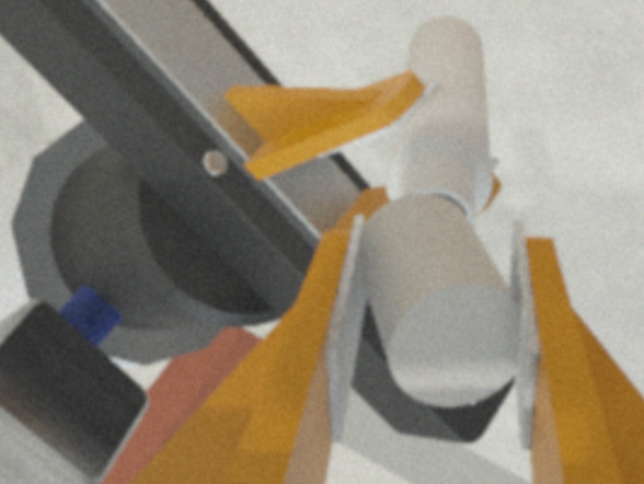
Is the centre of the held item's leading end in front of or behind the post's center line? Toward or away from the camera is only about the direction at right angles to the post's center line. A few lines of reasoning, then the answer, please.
Leading end at [415, 247], post at [436, 222]
Gap along the axis ≈ 12.2 mm
Pushed straight on, it lands at [419, 203]
Its miss has a component of 17.3 px toward the viewer
Scale that way ≈ 6.32 px/mm
Offset = 17.3 / 6.32 = 2.7 mm
So: In front

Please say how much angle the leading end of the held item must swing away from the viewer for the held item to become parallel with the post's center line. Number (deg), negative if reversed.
-3

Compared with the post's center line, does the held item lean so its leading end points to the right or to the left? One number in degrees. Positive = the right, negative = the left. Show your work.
Leading end at [415, 247]
20 mm back along its center line: [453, 332]
If it were straight, that would be at [406, 340]
The difference has a component of 46.2 px to the right
At about 9.37 px/mm, that's 46.2 / 9.37 = 4.9 mm
Its rear end leans asin(4.9 / 20) = 14° that way, so its leading end points to the left
So: -14

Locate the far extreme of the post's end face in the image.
[433, 255]

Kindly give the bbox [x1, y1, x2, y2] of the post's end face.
[397, 187, 475, 255]

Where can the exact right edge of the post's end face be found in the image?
[475, 225]

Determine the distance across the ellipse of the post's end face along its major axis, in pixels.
78

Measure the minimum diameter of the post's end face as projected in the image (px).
68

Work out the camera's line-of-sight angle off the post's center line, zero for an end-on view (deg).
28

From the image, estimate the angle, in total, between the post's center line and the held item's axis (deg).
15
